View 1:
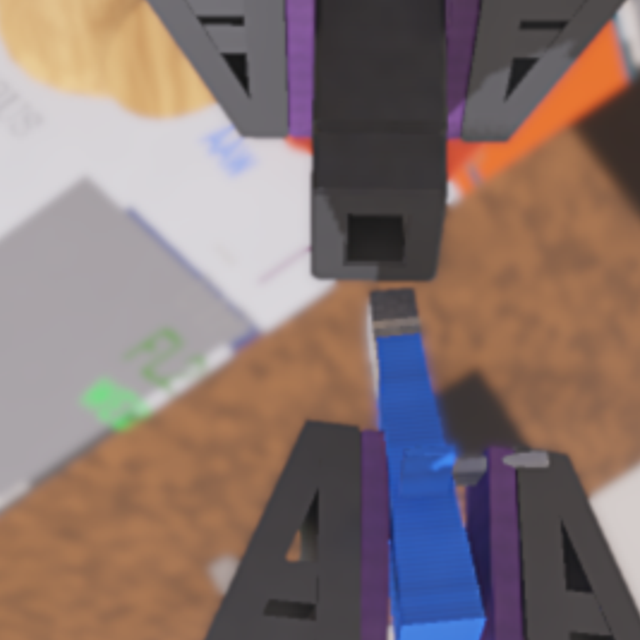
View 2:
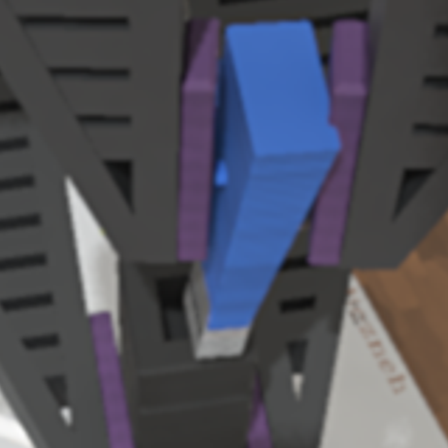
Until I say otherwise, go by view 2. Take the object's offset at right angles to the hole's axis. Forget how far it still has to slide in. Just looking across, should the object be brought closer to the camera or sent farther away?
farther away
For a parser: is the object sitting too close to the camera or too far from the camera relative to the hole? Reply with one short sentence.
It is too close to the camera.
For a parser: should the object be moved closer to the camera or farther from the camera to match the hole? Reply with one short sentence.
It should be moved farther from the camera.
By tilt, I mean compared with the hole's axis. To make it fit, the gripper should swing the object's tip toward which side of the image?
Right
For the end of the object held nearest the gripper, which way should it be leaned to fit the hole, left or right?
left
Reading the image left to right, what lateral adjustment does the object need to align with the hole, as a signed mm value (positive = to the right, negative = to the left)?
-2.4 mm
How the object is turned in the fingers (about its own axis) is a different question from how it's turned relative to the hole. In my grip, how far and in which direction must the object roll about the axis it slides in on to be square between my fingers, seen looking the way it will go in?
13° clockwise
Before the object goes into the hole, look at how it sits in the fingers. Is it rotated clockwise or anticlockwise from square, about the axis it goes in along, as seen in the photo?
It's rotated anticlockwise from square.
